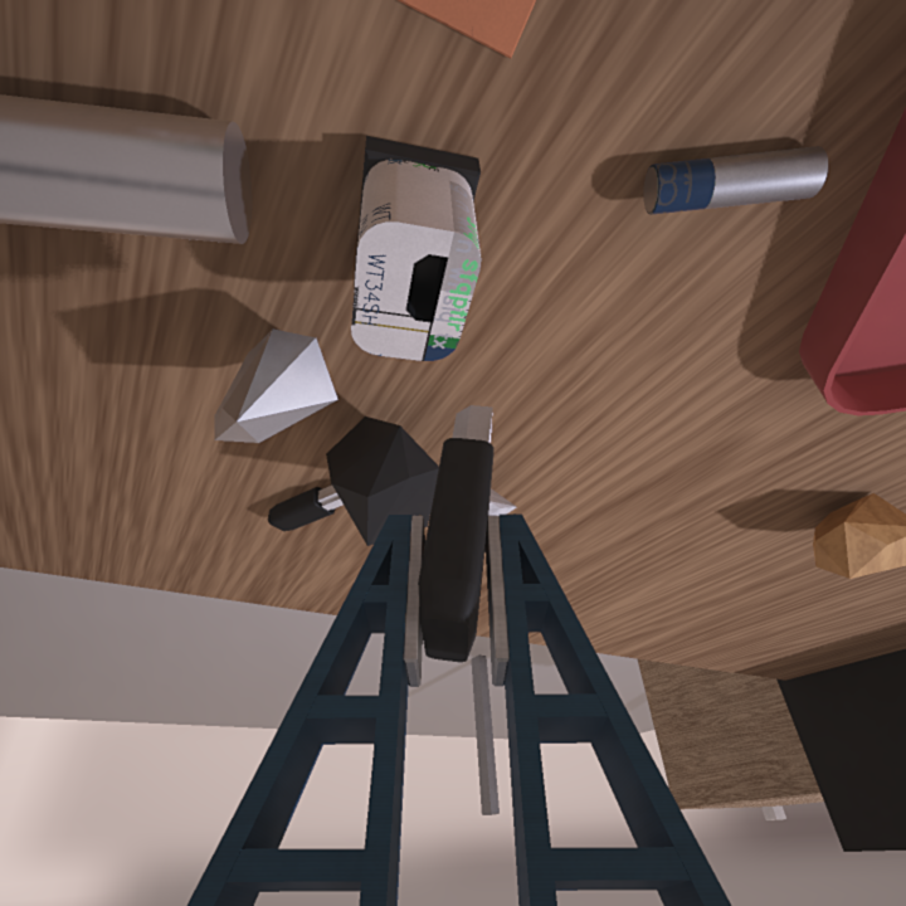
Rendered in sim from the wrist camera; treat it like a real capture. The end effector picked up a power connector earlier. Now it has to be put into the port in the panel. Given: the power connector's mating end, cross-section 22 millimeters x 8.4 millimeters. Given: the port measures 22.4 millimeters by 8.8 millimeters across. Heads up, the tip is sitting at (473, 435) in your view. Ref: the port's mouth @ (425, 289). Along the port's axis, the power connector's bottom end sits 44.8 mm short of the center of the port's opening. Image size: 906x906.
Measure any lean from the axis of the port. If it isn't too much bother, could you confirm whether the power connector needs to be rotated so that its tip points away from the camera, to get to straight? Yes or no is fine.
No
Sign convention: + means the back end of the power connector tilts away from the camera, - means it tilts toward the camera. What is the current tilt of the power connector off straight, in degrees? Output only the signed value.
-2
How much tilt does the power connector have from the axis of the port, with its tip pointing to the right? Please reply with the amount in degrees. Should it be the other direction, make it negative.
10
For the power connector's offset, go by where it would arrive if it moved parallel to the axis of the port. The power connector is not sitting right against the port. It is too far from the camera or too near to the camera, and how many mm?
Too far from the camera, by 10 mm.
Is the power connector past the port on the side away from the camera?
Yes
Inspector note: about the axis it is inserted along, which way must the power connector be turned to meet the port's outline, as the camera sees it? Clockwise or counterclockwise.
clockwise
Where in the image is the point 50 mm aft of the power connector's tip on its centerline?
(445, 638)
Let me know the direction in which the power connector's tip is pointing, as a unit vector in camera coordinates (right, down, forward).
[0.13, -0.78, 0.61]
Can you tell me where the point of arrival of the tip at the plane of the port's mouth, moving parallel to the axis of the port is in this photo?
(462, 316)
